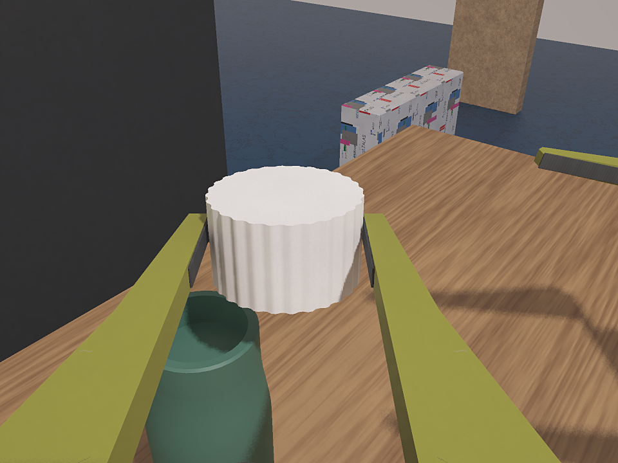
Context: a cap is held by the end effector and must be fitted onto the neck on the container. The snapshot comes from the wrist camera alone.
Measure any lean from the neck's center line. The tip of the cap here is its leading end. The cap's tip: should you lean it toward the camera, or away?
away

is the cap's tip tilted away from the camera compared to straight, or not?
no

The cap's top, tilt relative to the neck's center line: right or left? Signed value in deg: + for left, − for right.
-1

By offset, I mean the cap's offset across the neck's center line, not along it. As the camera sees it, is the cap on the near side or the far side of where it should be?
the near side
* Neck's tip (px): (198, 326)
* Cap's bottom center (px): (286, 272)
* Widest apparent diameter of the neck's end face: 119 px
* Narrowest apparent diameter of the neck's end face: 76 px
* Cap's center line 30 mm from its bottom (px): (285, 192)
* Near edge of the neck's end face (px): (197, 368)
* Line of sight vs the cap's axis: 60 deg
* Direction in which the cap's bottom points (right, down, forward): [0.00, 0.90, 0.44]
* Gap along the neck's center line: 25.2 mm
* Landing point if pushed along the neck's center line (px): (287, 327)
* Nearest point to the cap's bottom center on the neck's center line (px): (190, 271)
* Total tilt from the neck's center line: 6 deg
